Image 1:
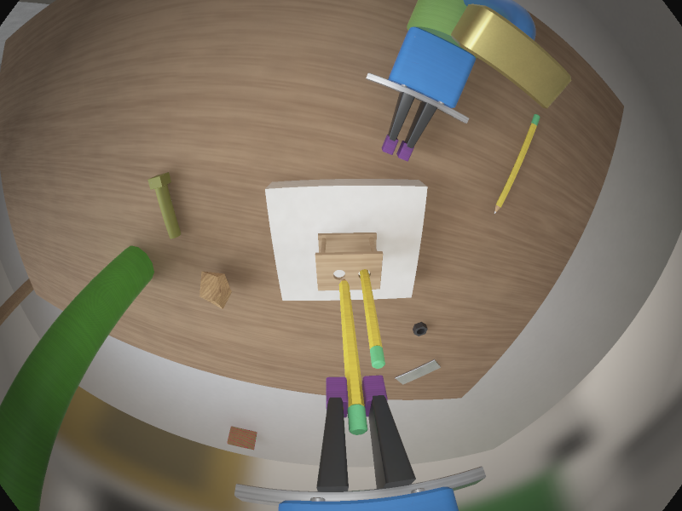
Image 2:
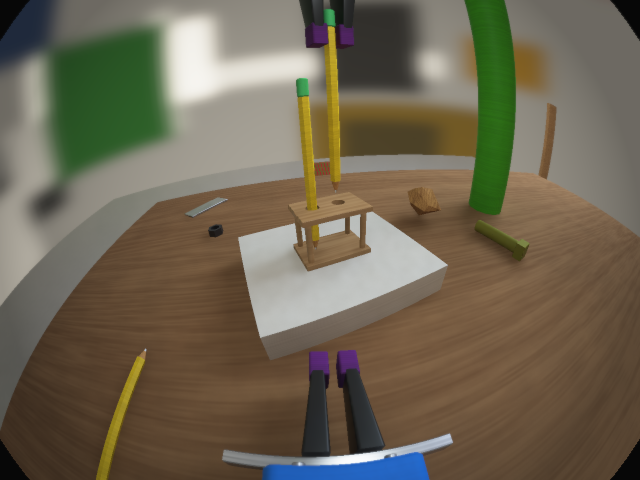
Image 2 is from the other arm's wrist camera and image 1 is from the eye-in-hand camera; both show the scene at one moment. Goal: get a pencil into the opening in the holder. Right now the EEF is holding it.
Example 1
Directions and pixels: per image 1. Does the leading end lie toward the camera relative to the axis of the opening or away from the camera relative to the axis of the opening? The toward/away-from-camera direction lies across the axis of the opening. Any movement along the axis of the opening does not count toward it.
Toward
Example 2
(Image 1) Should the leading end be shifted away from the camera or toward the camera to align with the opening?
Away
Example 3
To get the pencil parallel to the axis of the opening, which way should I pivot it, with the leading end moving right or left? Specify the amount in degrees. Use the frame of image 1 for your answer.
Right, 2 degrees
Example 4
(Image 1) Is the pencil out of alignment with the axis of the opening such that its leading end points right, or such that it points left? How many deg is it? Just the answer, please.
Left, 2 degrees
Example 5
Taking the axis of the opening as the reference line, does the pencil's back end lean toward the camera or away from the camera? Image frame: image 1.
Toward
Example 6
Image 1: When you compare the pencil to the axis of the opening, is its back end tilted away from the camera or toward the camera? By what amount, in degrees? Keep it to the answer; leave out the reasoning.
Toward, 5 degrees
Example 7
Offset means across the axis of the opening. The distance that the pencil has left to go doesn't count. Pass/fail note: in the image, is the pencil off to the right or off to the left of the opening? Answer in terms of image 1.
Off to the right
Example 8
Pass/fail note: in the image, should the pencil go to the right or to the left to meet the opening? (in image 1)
To the left
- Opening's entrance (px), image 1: (339, 275)
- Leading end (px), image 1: (343, 278)
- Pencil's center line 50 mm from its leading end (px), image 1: (346, 314)
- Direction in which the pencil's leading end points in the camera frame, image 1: [-0.04, -0.42, 0.91]
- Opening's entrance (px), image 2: (338, 202)
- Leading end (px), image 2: (335, 192)
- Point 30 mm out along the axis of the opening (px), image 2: (336, 166)
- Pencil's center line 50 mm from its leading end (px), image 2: (334, 129)
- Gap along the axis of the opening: 10.2 mm
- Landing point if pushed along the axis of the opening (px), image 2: (336, 204)
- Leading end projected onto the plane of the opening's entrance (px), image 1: (343, 271)
